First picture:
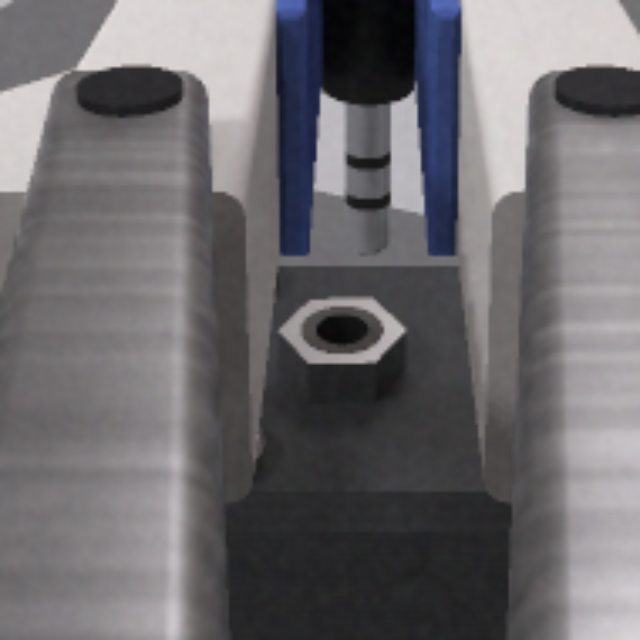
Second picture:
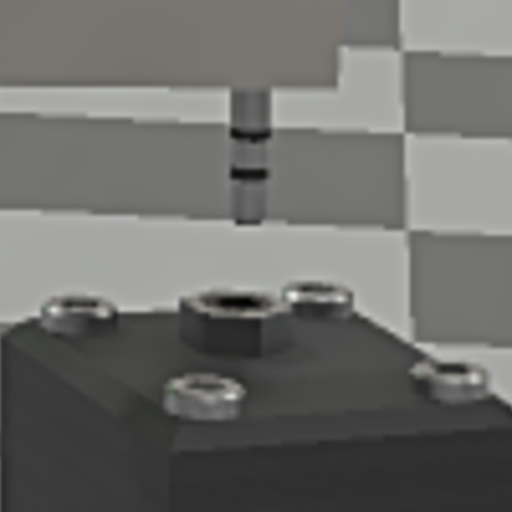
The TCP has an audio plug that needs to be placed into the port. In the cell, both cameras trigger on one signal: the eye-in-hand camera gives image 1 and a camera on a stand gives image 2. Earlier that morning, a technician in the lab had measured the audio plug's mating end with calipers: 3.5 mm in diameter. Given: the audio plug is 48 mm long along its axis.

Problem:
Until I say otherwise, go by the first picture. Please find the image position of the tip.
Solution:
(367, 246)
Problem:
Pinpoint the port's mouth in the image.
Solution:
(342, 329)
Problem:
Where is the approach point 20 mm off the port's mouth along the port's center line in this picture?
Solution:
(340, 105)
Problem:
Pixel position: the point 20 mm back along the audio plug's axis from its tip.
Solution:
(368, 11)
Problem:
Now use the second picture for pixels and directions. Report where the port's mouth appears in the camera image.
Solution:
(237, 303)
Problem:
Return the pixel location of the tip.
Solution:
(247, 223)
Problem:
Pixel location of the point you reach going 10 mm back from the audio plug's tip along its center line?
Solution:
(251, 111)
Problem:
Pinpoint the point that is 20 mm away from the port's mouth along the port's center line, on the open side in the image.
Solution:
(243, 82)
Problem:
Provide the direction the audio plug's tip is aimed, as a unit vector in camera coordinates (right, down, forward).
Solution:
[-0.08, 0.93, 0.37]
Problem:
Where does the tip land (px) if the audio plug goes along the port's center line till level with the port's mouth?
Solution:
(245, 308)
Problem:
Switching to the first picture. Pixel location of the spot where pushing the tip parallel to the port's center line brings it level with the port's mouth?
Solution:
(367, 330)
